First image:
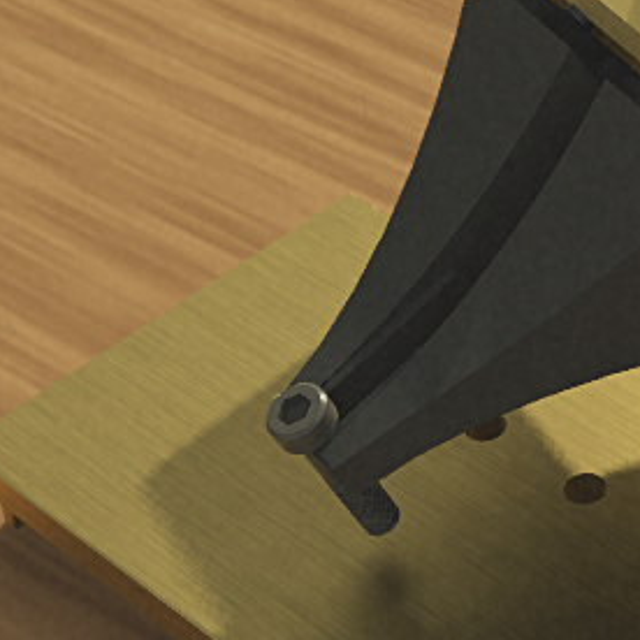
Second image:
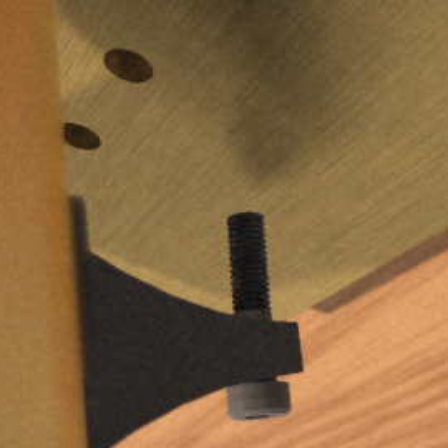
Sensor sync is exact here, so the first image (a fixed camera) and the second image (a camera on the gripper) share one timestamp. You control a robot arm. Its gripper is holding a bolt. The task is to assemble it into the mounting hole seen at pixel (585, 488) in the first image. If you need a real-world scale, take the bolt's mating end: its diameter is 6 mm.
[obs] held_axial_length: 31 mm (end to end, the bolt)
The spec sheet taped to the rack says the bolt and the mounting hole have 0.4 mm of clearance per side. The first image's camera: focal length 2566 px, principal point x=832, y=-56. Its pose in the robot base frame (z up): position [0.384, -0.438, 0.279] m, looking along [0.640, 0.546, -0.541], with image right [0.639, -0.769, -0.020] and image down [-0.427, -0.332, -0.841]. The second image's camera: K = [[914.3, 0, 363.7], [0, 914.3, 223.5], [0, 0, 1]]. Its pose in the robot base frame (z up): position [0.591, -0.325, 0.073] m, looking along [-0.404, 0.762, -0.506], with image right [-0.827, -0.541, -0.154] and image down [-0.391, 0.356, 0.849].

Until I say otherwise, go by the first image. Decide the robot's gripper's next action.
Swing the bolt's tail end 18° right and 10° away from the camera, pivoting on its leading end. Shift the bolt 30.5 mm right and 4.5 mm away from the camera. Then slide it straight in.
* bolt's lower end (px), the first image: x=382, y=519
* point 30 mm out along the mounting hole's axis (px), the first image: x=570, y=339
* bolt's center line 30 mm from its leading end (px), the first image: x=295, y=411
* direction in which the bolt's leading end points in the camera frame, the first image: [0.28, 0.66, 0.69]
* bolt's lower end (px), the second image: x=245, y=217
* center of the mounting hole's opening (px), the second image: x=128, y=66
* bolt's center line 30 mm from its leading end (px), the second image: x=259, y=413
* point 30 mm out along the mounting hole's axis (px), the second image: x=55, y=262
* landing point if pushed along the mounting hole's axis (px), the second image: x=252, y=191
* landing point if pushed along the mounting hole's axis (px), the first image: x=386, y=542

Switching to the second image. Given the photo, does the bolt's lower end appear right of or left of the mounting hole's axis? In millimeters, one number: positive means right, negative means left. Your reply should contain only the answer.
21.9

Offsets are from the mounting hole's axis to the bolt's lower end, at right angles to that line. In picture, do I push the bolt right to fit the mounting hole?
No
